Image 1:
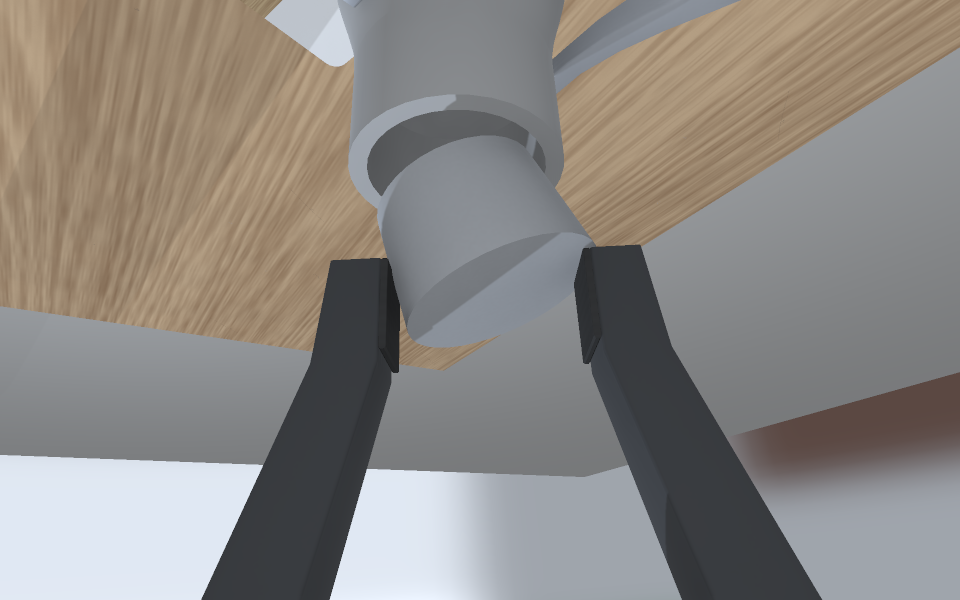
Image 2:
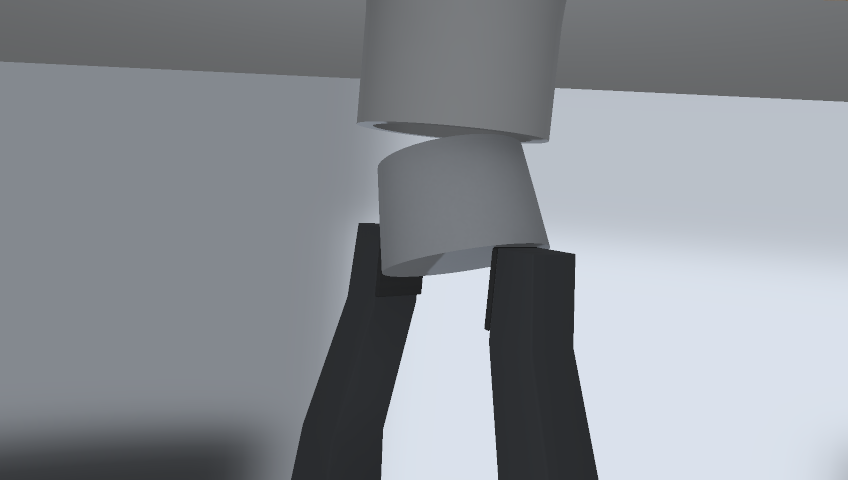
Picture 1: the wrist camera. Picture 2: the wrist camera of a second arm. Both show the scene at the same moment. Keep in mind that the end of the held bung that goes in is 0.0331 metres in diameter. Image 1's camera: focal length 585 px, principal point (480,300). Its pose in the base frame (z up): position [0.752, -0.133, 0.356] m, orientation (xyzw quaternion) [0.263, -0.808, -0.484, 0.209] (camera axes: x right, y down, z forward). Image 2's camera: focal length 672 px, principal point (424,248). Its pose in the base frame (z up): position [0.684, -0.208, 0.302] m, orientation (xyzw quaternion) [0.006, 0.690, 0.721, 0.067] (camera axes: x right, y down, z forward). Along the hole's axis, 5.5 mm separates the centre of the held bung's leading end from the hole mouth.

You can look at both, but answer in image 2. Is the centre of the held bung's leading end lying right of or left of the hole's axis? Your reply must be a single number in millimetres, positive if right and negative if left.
0.0

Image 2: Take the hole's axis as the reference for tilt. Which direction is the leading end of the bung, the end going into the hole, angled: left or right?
left

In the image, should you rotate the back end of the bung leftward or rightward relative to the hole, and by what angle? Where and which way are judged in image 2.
Leftward, 14°

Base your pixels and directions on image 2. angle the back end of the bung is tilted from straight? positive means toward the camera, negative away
+15°

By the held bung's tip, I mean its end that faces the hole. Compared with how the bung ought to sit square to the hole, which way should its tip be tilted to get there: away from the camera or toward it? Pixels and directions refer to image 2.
Toward it
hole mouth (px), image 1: (457,172)
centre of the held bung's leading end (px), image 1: (457,197)
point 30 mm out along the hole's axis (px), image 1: (461,318)
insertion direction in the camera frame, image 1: [-0.04, -0.91, 0.42]
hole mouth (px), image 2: (452,133)
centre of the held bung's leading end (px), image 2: (449,159)
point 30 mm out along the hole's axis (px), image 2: (438,273)
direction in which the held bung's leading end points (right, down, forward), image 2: [-0.14, -0.98, 0.15]
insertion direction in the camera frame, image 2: [0.09, -0.99, -0.10]
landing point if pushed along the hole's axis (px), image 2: (452,133)
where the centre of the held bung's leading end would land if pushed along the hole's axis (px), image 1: (456,173)

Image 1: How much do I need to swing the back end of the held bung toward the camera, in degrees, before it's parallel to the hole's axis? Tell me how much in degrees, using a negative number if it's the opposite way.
-1

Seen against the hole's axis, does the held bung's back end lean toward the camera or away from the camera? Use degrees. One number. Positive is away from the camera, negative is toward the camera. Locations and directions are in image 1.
-1
